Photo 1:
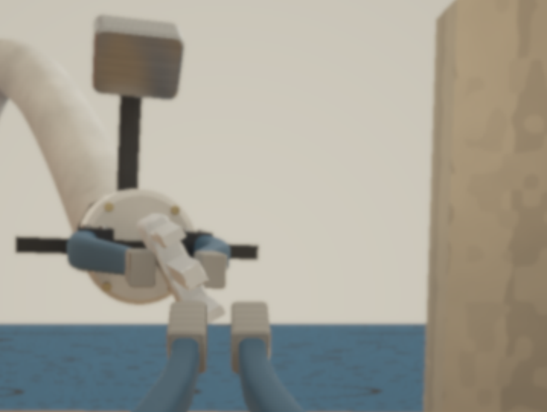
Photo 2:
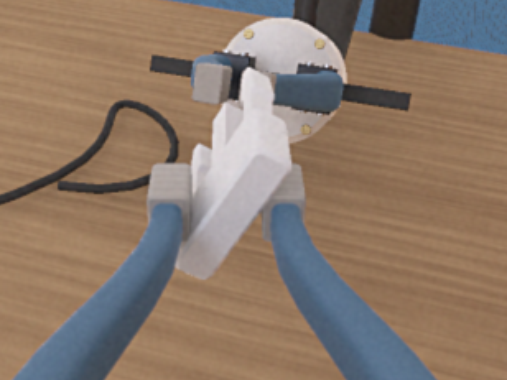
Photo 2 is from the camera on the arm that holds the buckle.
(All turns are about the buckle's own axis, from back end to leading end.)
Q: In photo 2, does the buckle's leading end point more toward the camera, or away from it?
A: Away
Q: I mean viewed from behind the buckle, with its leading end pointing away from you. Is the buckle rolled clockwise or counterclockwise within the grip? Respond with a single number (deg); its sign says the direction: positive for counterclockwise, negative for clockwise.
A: -30.2
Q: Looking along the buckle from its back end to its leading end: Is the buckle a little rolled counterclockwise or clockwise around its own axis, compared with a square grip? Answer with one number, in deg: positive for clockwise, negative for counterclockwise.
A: 30.2
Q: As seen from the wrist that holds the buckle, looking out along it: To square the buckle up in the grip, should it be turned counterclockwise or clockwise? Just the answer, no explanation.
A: Counterclockwise
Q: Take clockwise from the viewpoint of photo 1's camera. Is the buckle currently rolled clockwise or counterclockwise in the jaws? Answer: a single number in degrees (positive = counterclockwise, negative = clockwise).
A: 30.2
